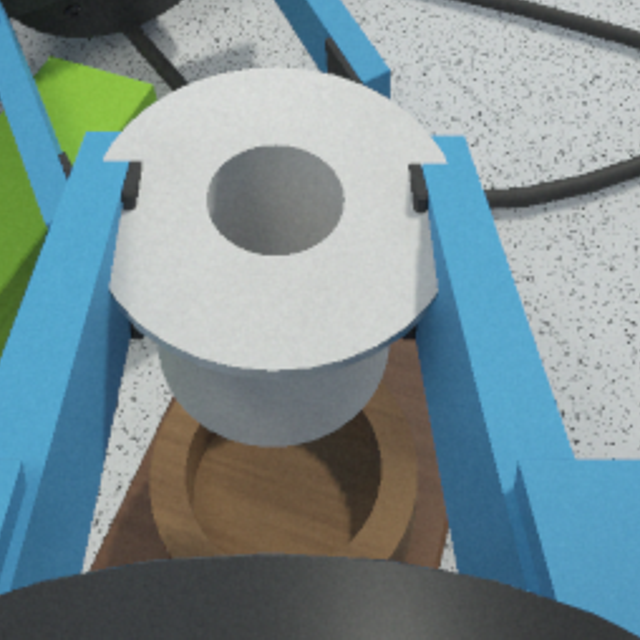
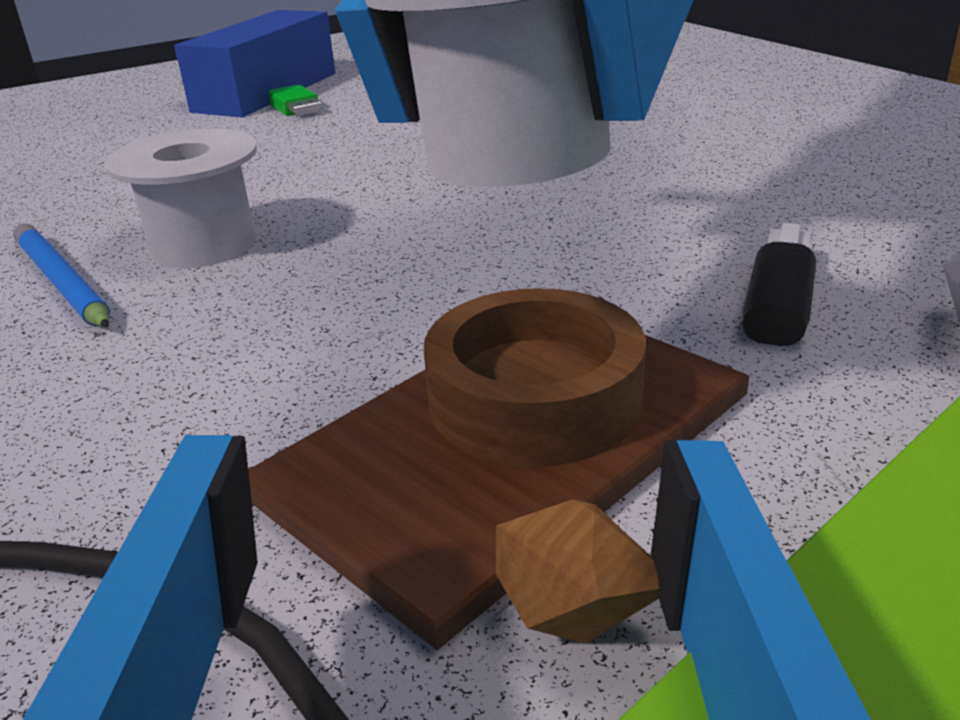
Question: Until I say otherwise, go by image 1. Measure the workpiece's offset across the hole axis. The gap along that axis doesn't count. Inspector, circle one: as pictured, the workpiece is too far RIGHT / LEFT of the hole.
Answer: Right
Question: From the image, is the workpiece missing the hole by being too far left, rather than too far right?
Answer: No
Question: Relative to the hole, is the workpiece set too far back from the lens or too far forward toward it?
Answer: Too far back from the lens, 2 mm.
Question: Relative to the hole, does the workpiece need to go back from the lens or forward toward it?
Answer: Forward toward the lens, 2 mm.
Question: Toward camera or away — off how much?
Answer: 2 mm away from the camera.
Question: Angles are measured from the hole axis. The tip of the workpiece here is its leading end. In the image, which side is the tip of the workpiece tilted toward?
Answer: Left
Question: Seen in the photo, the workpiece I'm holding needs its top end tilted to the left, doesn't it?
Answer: Yes
